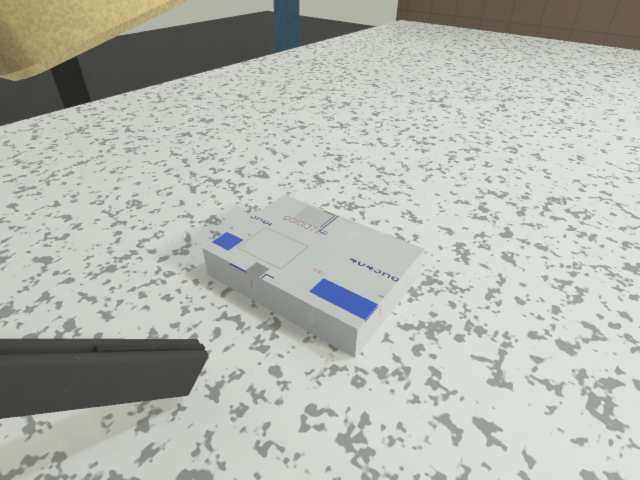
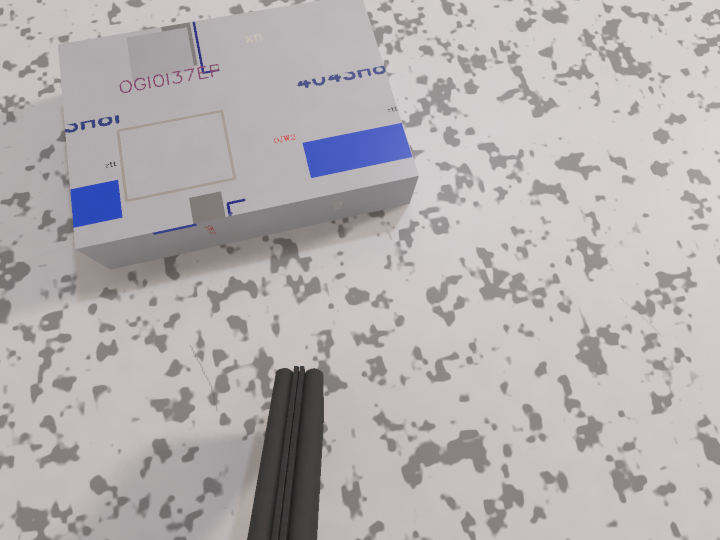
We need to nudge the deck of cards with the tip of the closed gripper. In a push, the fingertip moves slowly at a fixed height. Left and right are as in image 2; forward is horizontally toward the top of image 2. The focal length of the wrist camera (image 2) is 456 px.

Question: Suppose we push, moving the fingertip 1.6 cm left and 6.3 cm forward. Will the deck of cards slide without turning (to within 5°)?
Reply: Yes

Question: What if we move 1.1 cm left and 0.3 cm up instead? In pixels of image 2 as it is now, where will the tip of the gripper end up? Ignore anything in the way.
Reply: [250, 392]
